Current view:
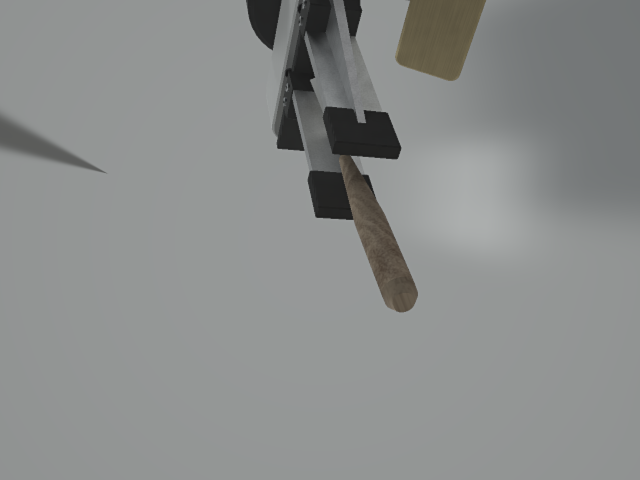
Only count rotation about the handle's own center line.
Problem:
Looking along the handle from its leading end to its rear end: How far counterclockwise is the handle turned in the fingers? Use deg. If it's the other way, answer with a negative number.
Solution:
+30
